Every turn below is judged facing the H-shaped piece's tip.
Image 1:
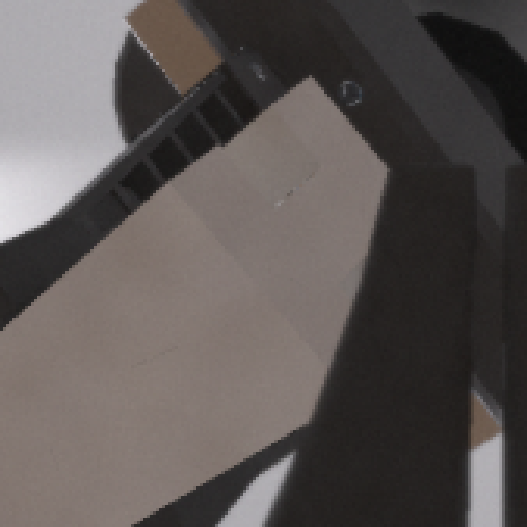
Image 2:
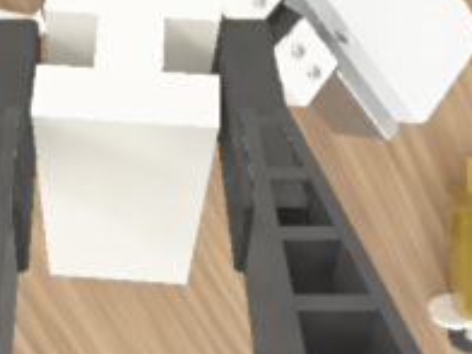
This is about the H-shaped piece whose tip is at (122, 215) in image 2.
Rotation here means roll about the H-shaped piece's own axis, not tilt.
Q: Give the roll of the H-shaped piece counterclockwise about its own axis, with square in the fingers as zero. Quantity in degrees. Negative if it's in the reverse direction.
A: +4
